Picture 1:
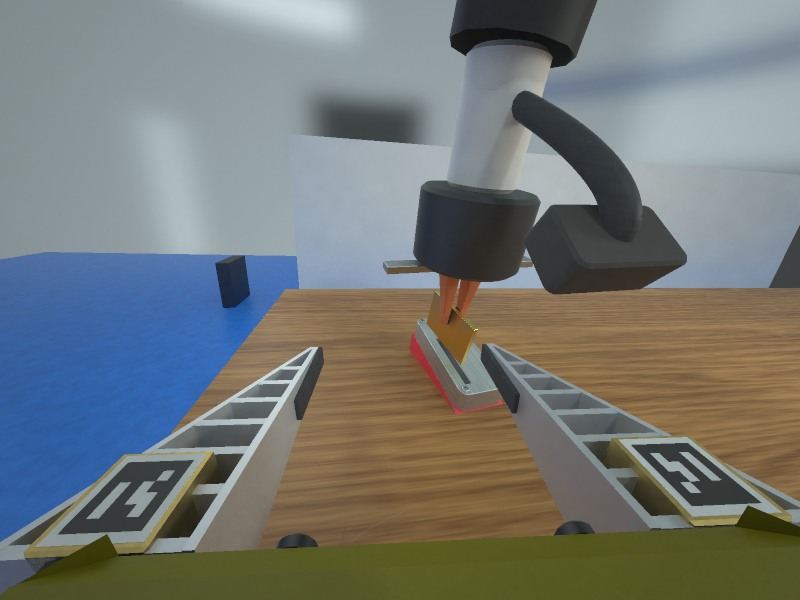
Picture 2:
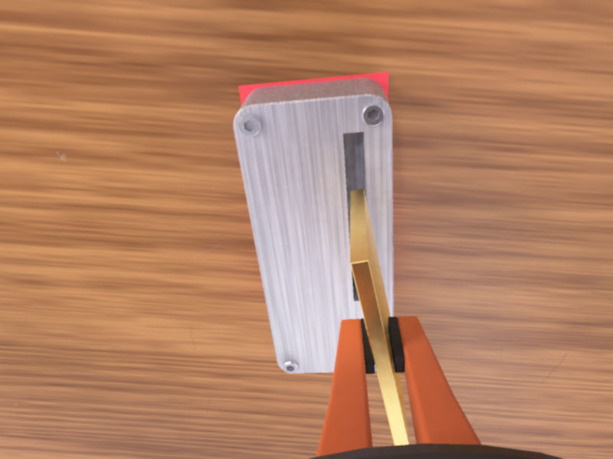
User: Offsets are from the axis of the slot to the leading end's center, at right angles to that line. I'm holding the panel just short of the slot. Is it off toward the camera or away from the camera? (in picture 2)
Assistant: It's off away from the camera.
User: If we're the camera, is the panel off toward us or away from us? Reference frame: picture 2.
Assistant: away from us
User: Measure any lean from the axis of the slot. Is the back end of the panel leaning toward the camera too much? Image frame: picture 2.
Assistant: Yes
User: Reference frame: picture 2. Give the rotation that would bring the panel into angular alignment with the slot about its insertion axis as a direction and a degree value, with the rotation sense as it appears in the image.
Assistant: clockwise 9 deg
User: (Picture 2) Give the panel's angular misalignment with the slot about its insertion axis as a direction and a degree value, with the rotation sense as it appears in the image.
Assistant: anticlockwise 9 deg
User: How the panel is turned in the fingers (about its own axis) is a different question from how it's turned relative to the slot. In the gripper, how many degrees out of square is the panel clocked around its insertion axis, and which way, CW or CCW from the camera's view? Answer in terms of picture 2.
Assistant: 8° CCW
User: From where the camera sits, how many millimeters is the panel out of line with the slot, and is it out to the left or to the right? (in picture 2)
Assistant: 3.8 mm, to the right
